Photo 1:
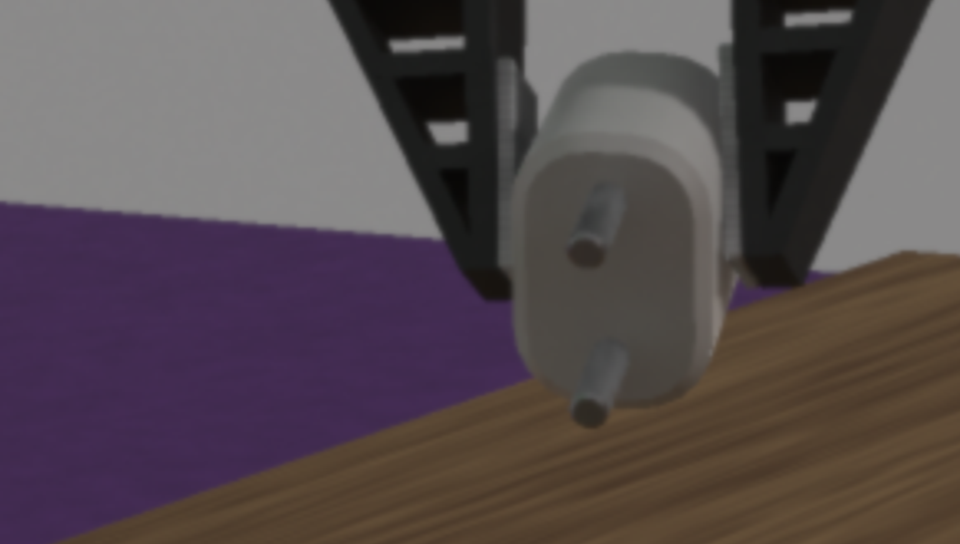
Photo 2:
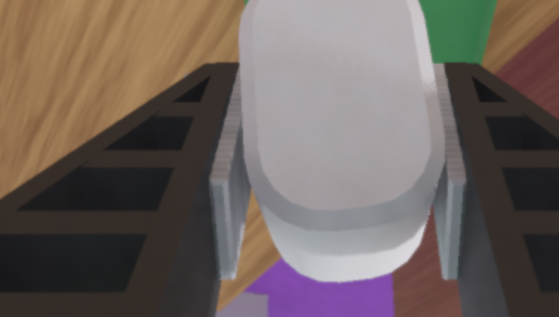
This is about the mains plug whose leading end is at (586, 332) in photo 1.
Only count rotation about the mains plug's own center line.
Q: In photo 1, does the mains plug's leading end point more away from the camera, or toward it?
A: toward

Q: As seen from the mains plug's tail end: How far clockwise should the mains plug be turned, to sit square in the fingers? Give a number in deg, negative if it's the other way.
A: 6

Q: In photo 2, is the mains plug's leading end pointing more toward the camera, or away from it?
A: away

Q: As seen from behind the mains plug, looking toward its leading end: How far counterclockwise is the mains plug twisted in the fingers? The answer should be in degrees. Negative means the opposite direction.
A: 6

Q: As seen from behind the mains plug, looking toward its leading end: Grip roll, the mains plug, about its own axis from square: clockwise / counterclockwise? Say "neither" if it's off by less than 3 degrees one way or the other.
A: counterclockwise

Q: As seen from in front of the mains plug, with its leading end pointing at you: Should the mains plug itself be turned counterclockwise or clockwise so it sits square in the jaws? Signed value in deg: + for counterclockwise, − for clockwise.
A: 6
